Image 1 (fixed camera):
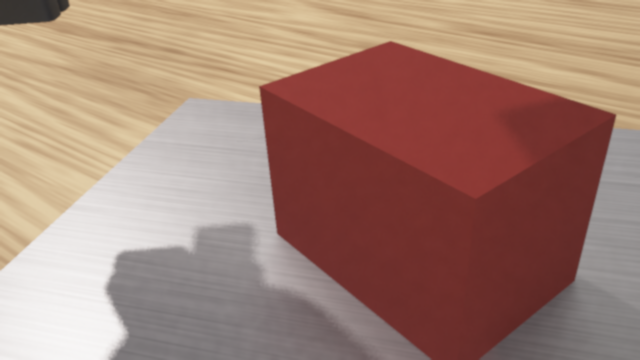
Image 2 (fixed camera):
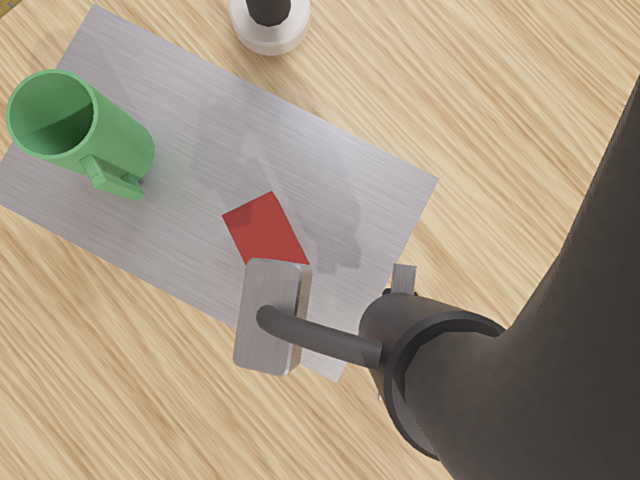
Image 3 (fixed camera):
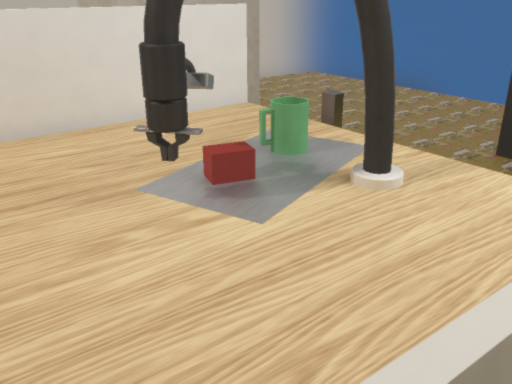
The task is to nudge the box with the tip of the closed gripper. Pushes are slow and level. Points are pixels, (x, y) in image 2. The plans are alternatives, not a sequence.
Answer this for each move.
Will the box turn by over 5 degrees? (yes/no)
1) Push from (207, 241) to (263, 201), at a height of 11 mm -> yes
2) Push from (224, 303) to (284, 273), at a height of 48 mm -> yes
